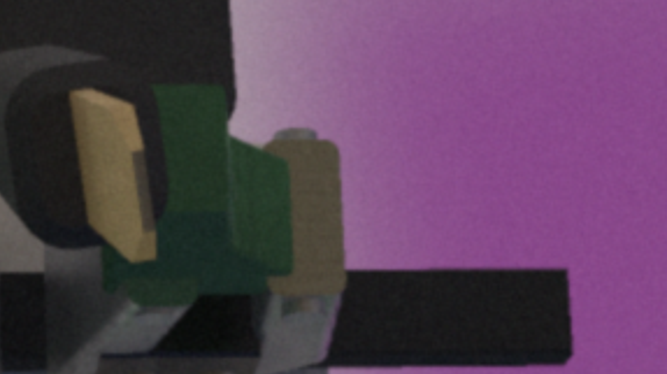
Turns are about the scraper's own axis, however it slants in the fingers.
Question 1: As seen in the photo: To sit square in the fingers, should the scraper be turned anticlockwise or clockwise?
clockwise
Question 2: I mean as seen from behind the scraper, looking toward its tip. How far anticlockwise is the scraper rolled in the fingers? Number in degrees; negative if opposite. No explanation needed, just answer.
-8
